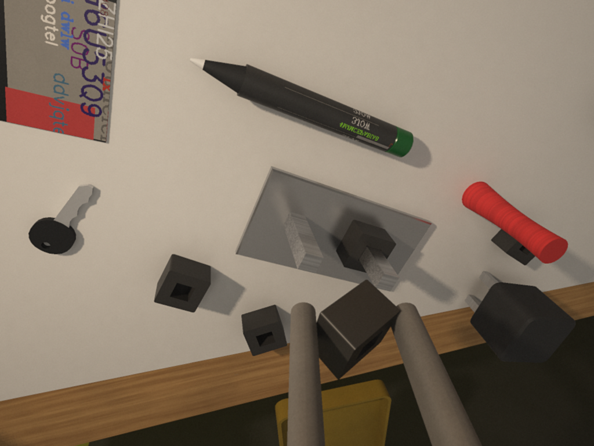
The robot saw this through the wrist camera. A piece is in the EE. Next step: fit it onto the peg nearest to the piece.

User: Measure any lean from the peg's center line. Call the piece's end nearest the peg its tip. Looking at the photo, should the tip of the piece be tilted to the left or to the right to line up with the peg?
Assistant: To the right.
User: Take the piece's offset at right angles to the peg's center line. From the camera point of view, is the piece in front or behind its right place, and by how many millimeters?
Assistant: In front, 9 mm
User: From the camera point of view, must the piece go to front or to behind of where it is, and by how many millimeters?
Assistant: To behind, 9 mm
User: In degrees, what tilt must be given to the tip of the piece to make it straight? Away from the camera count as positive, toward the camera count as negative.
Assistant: +27°
